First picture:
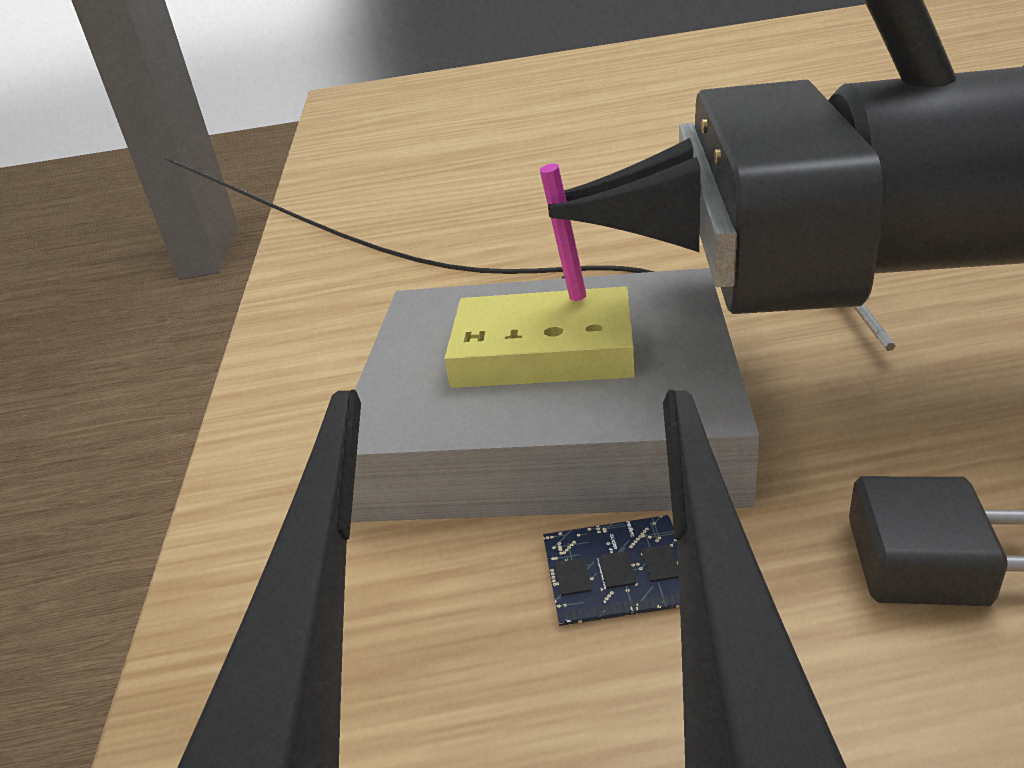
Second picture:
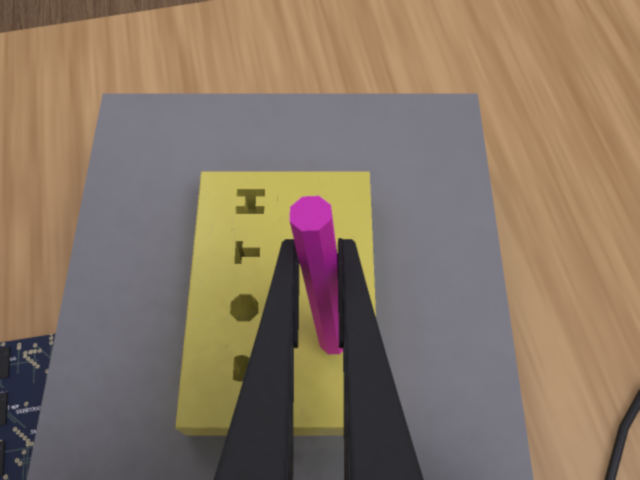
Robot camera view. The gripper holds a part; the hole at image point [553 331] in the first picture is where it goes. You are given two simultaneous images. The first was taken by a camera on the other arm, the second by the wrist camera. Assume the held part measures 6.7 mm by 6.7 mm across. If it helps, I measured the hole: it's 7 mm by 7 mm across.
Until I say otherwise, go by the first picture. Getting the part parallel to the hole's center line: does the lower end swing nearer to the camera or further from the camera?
nearer

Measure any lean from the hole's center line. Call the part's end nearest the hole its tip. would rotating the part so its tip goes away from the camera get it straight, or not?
no

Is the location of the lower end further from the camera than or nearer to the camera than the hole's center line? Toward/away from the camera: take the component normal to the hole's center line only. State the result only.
further

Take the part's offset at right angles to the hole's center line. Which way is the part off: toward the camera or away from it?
Away from the camera, 21.4 mm.

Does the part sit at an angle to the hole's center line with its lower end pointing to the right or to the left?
right

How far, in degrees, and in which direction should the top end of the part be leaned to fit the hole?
7° to the right
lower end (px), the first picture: (578, 296)
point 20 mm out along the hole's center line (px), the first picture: (548, 283)
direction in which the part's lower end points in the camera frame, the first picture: [0.24, 0.76, 0.60]
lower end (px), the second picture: (333, 341)
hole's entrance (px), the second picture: (244, 307)
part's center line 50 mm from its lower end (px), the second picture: (313, 227)
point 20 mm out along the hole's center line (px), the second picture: (233, 278)
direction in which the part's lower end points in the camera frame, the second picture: [0.09, 0.53, 0.84]
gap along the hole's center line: 0.25 cm
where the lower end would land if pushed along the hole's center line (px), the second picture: (333, 343)
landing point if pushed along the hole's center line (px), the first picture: (578, 301)

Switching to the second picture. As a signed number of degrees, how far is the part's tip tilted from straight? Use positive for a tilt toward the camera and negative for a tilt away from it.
+7°

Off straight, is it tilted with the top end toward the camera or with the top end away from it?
Top away

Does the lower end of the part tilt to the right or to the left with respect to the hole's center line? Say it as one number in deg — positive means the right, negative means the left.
4
